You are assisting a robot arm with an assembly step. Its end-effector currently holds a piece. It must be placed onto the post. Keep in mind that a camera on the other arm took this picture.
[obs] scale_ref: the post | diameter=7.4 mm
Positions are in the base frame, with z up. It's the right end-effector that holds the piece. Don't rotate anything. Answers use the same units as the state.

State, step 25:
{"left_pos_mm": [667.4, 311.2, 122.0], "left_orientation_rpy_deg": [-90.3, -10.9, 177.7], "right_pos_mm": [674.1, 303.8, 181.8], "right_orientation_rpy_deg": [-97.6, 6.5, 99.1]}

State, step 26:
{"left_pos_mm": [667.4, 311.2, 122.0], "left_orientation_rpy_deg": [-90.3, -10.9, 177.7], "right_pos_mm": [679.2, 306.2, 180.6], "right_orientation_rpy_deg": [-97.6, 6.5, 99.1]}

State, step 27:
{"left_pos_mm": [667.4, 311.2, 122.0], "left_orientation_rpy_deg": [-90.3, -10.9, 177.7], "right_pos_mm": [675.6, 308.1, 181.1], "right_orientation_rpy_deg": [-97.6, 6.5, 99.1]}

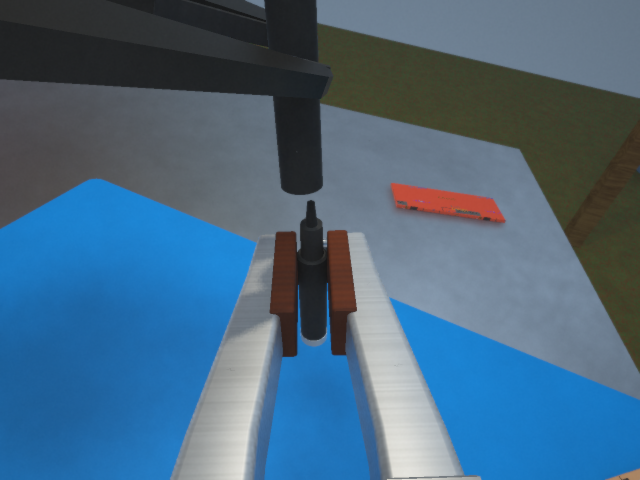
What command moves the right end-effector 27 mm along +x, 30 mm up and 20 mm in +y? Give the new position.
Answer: [702.6, 328.1, 211.1]
